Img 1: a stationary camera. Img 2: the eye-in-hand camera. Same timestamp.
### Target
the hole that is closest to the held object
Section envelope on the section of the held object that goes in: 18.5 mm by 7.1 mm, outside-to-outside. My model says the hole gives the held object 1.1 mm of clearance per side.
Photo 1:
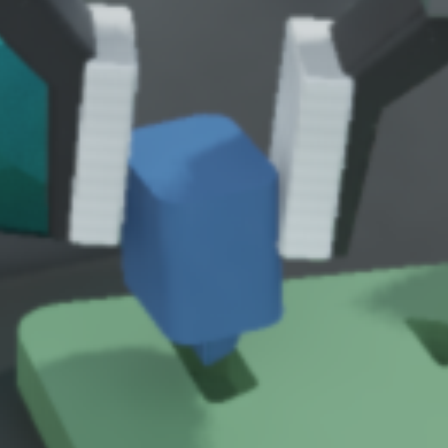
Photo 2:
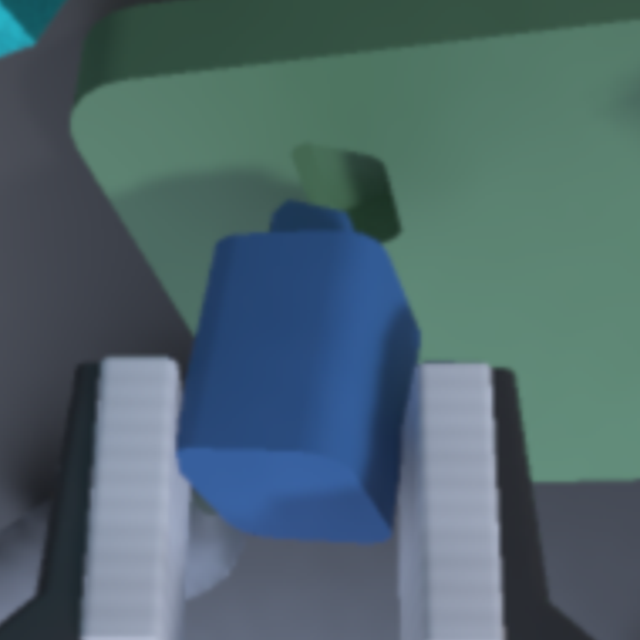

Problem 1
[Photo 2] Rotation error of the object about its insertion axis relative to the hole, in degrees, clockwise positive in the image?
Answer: -4
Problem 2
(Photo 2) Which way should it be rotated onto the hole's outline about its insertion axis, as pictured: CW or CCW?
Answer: CW
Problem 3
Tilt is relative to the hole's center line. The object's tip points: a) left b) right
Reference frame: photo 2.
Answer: b
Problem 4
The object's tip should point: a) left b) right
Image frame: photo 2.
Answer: a
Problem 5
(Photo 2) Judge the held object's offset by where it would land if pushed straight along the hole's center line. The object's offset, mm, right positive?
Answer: -2 mm
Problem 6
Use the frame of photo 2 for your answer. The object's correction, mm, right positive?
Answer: 2 mm
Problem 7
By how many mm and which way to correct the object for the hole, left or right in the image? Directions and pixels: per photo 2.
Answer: 2 mm right
